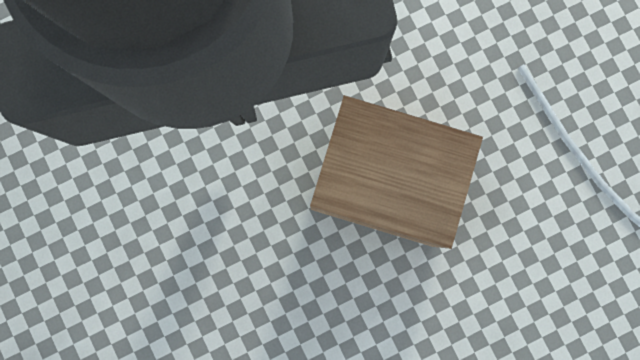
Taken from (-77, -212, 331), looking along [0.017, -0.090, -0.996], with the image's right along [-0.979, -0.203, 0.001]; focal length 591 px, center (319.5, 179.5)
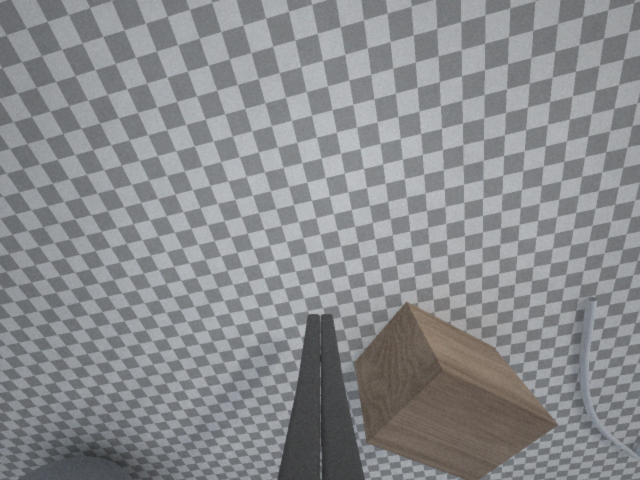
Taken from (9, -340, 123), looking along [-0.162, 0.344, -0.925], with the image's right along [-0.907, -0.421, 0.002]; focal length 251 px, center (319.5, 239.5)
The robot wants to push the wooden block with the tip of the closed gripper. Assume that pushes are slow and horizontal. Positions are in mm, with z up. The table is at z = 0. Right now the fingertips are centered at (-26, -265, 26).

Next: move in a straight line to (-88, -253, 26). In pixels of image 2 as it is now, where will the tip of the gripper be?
(415, 376)

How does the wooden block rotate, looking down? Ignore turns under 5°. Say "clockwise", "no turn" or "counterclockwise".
no turn

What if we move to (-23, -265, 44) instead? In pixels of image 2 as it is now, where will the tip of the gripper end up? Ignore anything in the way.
(312, 349)
